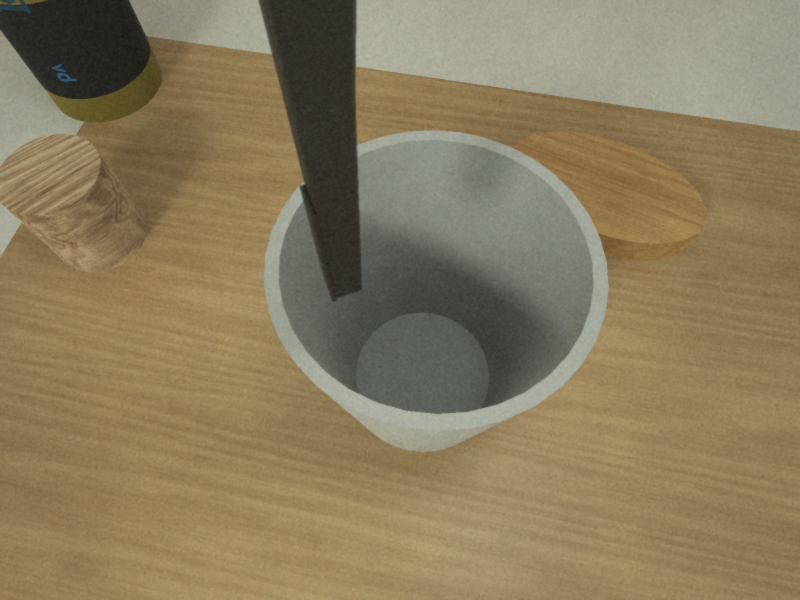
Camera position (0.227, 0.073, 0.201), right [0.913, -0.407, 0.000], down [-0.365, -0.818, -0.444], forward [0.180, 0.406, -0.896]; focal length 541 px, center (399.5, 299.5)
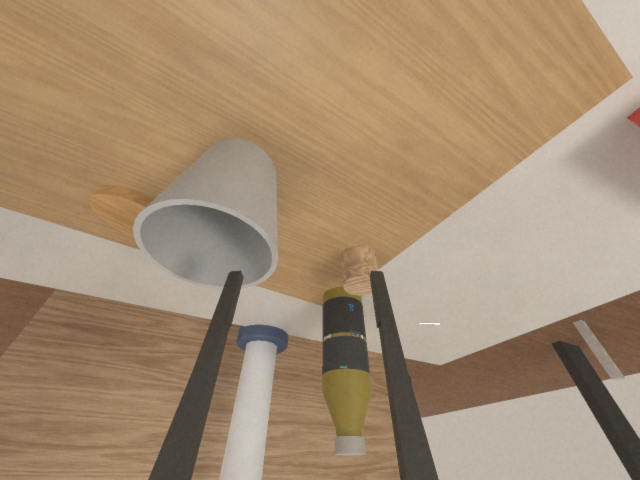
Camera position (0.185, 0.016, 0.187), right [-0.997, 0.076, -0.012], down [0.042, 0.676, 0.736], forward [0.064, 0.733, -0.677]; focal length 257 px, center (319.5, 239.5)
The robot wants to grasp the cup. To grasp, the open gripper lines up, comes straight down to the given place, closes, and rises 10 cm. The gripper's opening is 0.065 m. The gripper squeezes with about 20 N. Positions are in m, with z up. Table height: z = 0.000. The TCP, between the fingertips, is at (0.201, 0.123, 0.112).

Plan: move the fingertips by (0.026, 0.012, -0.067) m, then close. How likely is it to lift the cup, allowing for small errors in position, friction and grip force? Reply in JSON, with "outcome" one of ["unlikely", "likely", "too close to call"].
{"outcome": "likely"}

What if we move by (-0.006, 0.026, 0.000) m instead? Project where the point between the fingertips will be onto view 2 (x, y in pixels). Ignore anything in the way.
(321, 298)

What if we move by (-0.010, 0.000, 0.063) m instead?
(325, 424)

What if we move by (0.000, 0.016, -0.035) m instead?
(311, 243)

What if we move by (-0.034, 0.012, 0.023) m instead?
(378, 326)
